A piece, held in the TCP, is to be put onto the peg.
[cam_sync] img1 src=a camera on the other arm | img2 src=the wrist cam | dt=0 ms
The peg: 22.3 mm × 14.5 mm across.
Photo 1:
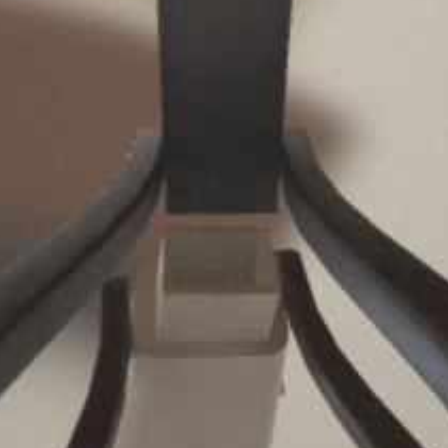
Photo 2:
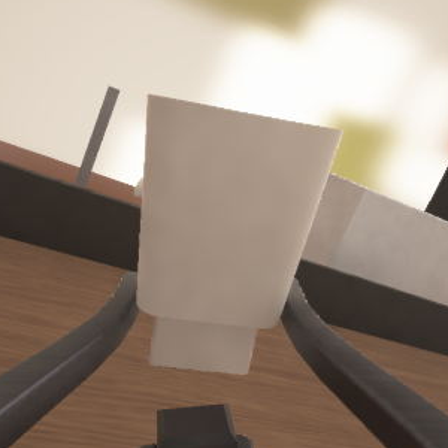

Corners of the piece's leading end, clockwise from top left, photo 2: x=153, y=325, x=239, y=335, x=248, y=376, x=147, y=365
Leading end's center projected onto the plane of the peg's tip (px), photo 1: x=221, y=186
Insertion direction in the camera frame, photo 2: [-0.05, 0.97, 0.24]
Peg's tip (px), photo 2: x=195, y=419
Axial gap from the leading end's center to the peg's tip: 21.9 mm
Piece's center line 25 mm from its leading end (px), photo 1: x=206, y=325
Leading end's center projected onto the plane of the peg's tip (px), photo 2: x=195, y=413
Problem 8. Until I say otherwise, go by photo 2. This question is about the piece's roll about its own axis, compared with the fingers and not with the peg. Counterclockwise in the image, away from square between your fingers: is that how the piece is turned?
Yes
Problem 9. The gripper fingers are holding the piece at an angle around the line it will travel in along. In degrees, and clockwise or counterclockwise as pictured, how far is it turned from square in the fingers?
4 degrees, counterclockwise
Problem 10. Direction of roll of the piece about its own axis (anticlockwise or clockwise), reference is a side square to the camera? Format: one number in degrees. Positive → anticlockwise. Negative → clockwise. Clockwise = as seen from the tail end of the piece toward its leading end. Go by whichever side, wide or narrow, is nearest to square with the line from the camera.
8
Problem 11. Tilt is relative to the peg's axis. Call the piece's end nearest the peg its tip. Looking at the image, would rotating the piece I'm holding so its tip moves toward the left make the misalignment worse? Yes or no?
Yes
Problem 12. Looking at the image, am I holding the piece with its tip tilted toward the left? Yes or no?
Yes
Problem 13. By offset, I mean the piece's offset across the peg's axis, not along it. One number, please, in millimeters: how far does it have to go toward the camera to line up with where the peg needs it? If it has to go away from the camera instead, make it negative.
+2.4 mm
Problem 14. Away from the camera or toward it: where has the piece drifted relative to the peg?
Away from it
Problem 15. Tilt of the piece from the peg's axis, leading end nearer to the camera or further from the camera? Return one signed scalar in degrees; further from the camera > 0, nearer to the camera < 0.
-1
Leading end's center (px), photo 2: x=198, y=349
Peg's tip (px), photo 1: x=222, y=194
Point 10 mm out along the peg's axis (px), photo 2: x=196, y=390
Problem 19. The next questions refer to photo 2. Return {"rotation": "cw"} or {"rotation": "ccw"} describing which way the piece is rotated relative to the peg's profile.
{"rotation": "cw"}
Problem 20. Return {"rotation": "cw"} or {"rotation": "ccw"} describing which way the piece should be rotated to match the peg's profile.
{"rotation": "ccw"}
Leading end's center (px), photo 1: x=220, y=257
